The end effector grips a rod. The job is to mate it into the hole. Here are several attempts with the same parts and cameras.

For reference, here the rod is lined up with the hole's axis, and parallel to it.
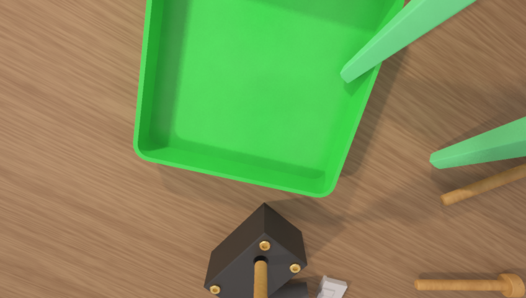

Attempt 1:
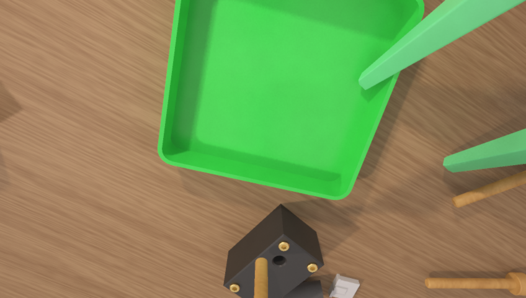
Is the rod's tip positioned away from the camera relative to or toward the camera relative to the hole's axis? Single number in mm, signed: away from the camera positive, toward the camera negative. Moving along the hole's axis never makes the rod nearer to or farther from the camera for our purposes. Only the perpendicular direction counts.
-7.9

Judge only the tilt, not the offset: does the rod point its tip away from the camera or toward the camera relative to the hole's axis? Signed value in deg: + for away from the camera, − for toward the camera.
-2

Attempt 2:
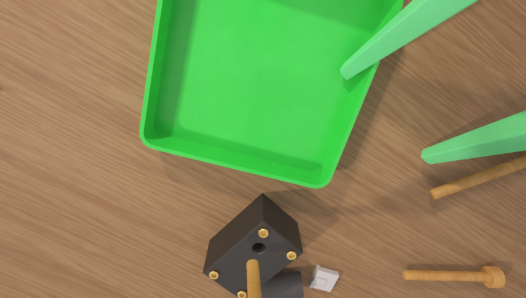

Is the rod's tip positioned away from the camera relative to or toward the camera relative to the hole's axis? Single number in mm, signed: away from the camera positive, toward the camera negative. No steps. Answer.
0.3

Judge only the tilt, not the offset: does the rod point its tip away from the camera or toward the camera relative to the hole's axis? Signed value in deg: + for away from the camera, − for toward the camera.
-1

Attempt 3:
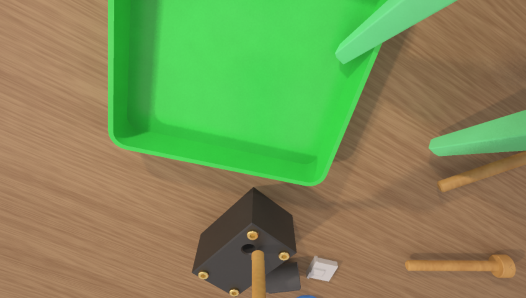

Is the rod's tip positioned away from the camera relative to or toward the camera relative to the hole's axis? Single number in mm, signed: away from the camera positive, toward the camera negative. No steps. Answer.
0.1

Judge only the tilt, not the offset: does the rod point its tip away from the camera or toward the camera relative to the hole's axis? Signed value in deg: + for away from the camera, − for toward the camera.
-3

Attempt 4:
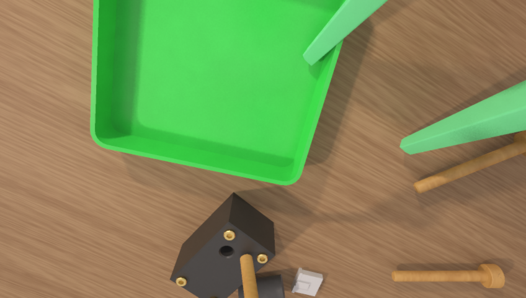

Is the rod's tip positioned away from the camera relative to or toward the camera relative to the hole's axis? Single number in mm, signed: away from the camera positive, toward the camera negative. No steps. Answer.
2.1

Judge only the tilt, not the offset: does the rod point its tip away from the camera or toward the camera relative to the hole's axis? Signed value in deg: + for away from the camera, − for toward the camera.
-6

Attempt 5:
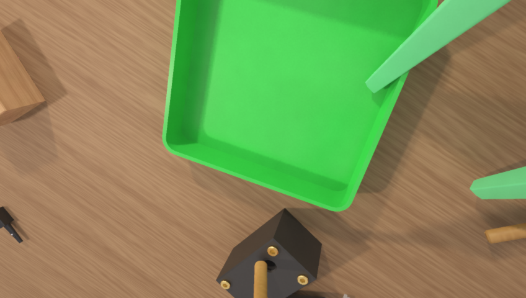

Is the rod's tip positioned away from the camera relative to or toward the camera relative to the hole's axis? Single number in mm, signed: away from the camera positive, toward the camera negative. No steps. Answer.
-1.0
